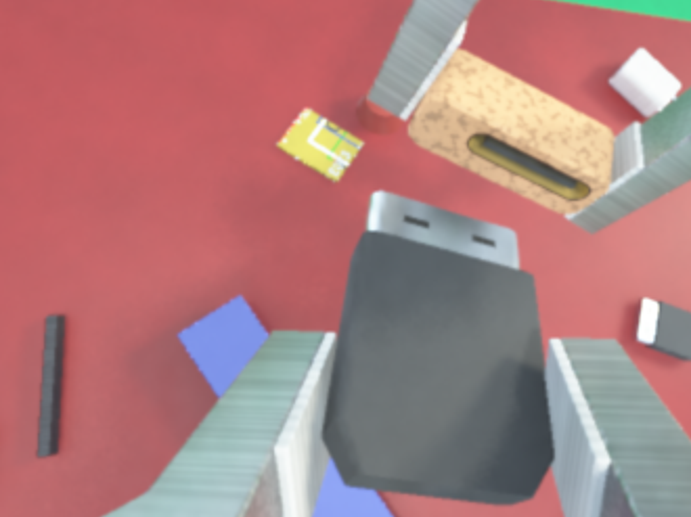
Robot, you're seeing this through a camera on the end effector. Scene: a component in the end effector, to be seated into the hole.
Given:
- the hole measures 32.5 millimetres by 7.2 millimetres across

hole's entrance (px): [529, 168]
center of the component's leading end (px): [444, 220]
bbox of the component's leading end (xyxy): [364, 187, 521, 249]
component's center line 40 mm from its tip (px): [441, 420]
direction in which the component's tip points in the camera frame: [0.04, -0.78, 0.62]
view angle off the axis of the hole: 50 deg
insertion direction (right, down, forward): [0.27, -0.83, 0.48]
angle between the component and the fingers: 32 deg
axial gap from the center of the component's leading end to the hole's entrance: 26.5 mm
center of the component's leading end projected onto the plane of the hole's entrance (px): [472, 127]
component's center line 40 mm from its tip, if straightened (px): [384, 420]

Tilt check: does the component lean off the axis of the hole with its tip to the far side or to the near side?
far side

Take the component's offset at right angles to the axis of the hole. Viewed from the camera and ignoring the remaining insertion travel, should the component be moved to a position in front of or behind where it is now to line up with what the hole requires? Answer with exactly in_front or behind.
behind

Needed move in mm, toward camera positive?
-9.6 mm

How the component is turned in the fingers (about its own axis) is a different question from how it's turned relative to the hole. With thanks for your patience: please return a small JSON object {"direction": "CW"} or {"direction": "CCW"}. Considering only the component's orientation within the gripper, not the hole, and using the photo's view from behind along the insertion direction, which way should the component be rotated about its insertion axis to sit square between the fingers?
{"direction": "CCW"}

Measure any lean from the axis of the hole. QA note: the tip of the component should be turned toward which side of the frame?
Right
